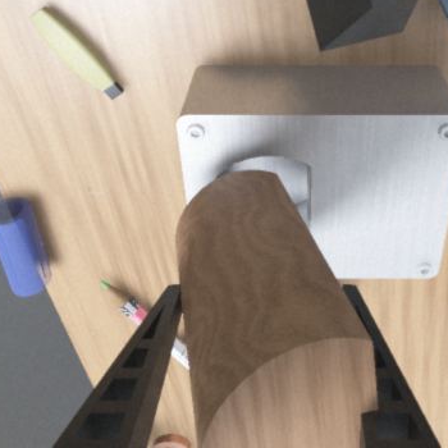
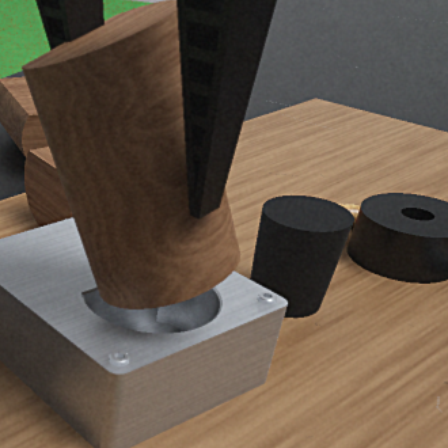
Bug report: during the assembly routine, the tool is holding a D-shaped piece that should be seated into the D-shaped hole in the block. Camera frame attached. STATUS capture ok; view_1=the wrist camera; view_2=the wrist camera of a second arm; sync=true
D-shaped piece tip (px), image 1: (245, 233)
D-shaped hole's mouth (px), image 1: (271, 209)
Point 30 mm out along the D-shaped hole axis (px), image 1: (267, 288)
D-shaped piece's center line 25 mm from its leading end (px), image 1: (263, 285)
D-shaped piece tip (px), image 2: (167, 270)
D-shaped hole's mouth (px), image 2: (150, 294)
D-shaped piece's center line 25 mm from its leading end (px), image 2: (145, 193)
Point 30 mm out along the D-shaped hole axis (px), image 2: (163, 205)
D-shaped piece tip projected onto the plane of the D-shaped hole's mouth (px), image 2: (161, 306)
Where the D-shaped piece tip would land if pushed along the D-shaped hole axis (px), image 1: (249, 203)

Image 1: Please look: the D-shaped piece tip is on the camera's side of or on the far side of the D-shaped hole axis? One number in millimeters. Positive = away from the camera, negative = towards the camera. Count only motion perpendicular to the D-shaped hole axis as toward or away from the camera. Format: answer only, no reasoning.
-2

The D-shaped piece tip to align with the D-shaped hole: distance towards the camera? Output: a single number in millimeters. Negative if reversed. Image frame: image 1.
-2

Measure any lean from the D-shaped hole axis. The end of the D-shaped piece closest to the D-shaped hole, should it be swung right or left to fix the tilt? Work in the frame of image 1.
It should be swung right.

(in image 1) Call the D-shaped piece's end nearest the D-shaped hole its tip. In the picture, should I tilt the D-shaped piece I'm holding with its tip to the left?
No

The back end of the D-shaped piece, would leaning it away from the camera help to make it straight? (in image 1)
Yes

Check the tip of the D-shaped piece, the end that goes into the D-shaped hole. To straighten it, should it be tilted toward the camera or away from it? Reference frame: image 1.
Toward the camera

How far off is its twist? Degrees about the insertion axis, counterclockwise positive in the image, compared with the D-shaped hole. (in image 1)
+4

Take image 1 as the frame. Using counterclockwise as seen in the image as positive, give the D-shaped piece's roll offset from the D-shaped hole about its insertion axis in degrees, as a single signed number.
4

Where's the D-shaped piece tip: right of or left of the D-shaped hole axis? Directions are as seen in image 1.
Left

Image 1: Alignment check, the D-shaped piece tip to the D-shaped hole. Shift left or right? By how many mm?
7 mm right
